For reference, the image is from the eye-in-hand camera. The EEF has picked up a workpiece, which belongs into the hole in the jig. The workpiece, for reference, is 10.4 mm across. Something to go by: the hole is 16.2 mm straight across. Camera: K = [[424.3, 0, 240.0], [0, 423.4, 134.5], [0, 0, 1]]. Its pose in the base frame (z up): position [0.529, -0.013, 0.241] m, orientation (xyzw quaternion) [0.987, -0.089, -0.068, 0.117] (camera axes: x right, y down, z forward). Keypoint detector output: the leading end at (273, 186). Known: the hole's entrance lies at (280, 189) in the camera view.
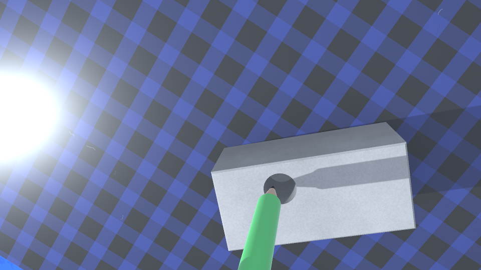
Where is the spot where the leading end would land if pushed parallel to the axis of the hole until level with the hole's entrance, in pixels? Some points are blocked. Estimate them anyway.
(273, 185)

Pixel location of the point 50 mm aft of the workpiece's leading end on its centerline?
(261, 236)

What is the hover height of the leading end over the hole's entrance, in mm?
1.9 mm

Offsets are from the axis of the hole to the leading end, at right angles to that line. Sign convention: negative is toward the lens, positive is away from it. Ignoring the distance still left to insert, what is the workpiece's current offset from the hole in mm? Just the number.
-1.5

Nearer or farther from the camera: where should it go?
farther

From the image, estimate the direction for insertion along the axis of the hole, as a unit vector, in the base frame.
[0.00, 0.00, -1.00]

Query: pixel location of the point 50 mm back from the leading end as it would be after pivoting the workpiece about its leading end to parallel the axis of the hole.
(267, 235)

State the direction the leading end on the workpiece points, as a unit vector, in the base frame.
[0.05, 0.01, -1.00]

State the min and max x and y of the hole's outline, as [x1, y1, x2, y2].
[263, 173, 296, 204]

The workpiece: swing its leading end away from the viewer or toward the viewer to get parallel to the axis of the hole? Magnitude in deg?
Away, 1°

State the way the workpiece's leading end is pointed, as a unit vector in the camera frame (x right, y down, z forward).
[0.16, -0.26, 0.95]

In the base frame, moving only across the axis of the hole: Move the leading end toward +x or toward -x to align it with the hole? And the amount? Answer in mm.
+x, 3.0 mm

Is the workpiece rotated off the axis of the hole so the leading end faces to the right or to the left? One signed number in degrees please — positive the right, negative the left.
2

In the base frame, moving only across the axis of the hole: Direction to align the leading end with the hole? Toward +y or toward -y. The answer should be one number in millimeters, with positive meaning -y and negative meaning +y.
2.3

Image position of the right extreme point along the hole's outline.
(296, 190)
